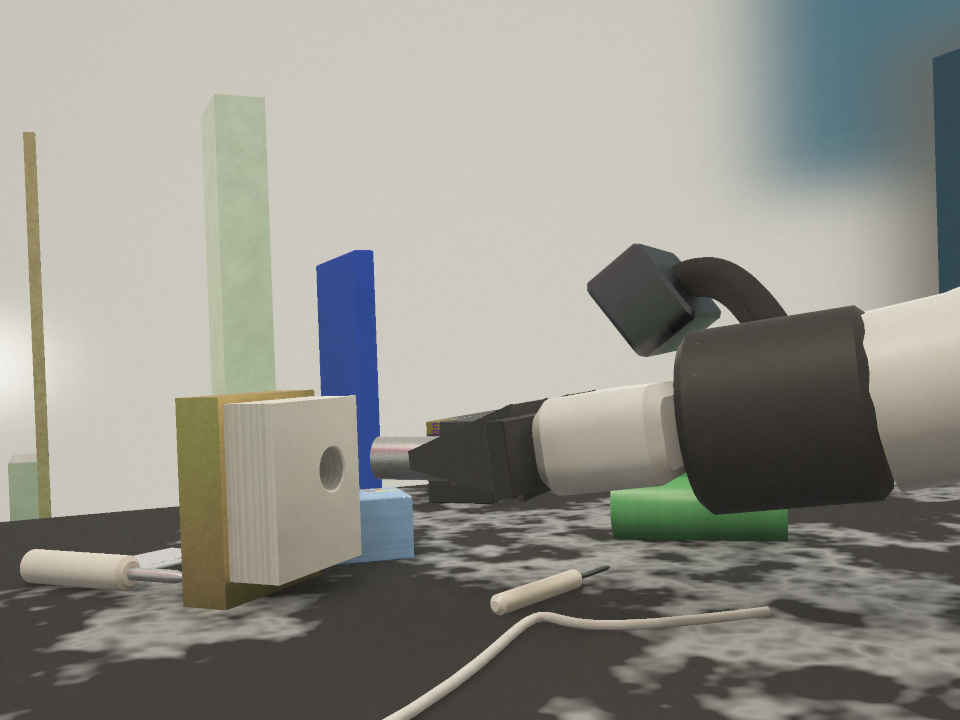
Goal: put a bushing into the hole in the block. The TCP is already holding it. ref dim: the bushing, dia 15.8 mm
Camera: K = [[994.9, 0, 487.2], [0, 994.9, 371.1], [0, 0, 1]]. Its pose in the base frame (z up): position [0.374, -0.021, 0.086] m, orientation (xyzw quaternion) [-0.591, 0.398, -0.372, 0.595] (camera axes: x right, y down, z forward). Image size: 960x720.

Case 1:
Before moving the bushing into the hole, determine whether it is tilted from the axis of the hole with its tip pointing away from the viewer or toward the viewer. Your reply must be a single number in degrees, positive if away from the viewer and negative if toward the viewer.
-4

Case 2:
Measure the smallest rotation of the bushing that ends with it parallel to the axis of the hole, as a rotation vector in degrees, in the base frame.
[0, 0, -4]

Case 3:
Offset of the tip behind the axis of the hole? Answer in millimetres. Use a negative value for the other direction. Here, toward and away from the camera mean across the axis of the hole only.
-0.9

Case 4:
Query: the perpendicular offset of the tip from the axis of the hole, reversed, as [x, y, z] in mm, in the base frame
[0.3, 0.0, -4.4]

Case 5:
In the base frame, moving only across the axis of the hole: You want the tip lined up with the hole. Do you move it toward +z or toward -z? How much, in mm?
4.4 mm -z

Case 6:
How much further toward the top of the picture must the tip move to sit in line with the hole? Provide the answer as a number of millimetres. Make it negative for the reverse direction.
-4.3

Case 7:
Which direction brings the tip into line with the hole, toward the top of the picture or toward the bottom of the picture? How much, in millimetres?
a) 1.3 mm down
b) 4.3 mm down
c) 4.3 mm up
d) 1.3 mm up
b
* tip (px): (379, 457)
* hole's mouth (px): (332, 468)
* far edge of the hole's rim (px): (344, 468)
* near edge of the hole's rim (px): (320, 468)
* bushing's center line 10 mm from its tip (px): (404, 458)
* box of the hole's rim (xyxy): [320, 447, 344, 490]
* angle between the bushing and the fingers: 8°
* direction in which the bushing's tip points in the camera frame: [-0.94, 0.02, 0.34]
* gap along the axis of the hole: 20.7 mm
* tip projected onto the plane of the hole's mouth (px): (331, 457)
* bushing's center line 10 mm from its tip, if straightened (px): (403, 458)
